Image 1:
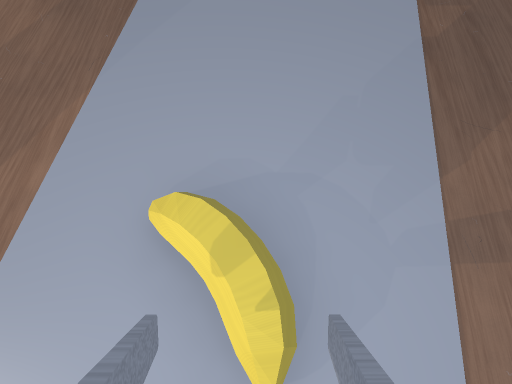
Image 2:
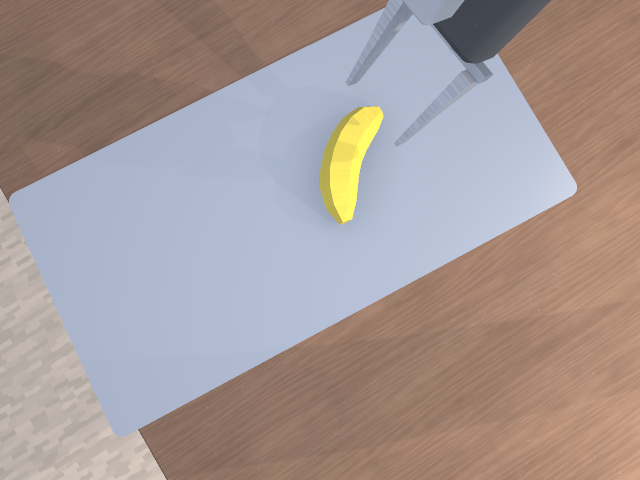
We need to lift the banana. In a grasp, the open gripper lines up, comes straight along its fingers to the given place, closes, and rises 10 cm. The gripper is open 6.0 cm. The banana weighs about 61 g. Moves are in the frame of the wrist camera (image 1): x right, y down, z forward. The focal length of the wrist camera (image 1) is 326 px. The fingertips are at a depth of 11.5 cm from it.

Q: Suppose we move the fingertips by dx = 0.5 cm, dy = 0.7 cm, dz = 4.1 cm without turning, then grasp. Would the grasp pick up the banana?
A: Yes.
